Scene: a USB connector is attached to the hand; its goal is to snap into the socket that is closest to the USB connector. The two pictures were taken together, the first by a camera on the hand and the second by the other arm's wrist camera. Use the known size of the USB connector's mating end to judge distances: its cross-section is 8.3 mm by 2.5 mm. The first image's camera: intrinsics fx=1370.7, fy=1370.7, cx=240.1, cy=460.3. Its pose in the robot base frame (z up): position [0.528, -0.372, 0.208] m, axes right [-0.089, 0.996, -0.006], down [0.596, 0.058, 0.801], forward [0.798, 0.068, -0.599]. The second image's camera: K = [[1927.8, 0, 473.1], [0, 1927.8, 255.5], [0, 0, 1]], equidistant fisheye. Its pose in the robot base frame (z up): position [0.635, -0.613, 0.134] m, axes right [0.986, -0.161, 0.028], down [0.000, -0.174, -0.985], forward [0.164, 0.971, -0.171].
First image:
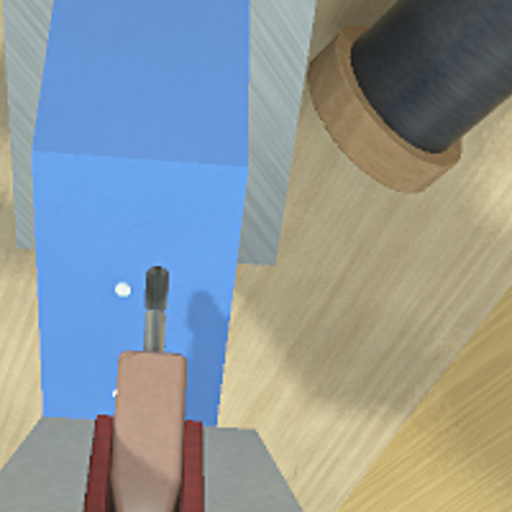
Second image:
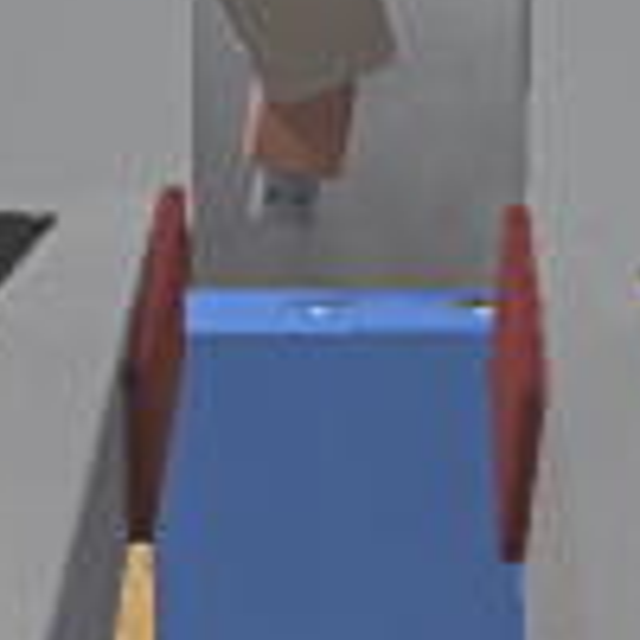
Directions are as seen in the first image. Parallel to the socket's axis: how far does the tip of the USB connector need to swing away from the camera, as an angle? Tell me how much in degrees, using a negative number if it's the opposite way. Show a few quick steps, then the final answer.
Tip at [154, 326]
20 mm back along its center line: [146, 475]
If it were straight, that would be at [147, 459]
The difference has a component of 17.9 px farther from the camera
At about 5.26 px/mm, that's 17.9 / 5.26 = 3.4 mm
Its rear end leans asin(3.4 / 20) = 10° that way, so its tip points closer to the camera
Answer: +10

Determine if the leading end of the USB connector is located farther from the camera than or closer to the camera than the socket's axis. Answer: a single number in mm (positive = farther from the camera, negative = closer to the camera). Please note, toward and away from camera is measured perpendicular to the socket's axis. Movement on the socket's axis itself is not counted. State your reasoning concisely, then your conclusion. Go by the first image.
The first image: tip at [154, 326], socket at [156, 290]
The second image: tip at [280, 223], socket at [317, 306]
Let g be the gap along the axis, d the offset away from the first image's camera, and s the offset to the right in the first image
s ≈ 0.0 mm
In the first image it looks 4.3 mm out along the axis: 0.72 g + 0.69 d = 4.3
In the second image it looks -4.9 mm across the axis (right is positive): 1.0 d - 0.09 s = -4.9
Solving: g = 10.7 mm, d = -4.9 mm
Answer: -4.9
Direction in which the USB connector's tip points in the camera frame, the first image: [0.02, -0.89, 0.45]
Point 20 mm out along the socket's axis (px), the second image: [320, 150]
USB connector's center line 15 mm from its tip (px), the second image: [302, 107]
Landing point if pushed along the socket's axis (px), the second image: [279, 306]
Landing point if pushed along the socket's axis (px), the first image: [158, 263]
